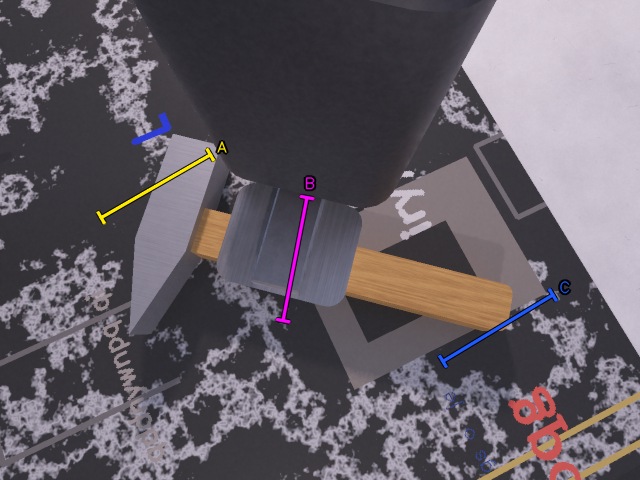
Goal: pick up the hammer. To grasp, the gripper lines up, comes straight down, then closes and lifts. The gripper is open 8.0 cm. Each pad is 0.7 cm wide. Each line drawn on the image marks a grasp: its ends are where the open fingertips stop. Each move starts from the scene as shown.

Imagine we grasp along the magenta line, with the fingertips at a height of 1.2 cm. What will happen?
It swings in the fingers, since they grip too far from its center of mass.

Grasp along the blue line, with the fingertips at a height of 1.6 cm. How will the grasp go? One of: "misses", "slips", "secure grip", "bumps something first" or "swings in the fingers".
slips

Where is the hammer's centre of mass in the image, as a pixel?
(195, 224)
